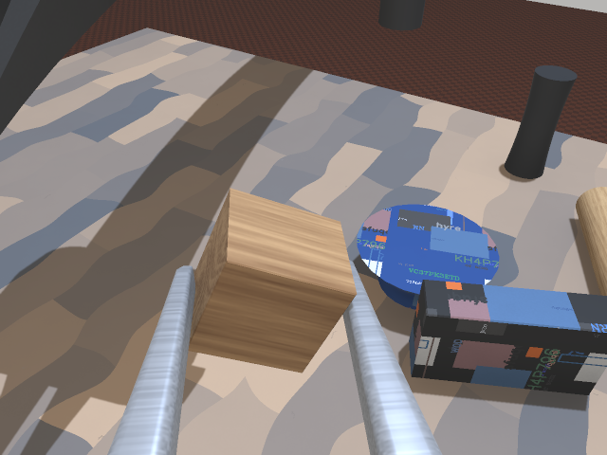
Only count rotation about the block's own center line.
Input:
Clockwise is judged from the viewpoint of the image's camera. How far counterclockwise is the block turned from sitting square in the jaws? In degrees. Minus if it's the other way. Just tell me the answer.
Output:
-23
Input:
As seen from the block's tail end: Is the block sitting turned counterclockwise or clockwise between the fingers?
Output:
clockwise
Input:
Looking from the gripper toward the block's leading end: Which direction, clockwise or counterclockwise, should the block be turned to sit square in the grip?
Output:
counterclockwise
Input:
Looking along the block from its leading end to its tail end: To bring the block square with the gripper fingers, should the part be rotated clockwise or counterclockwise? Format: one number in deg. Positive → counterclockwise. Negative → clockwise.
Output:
-23
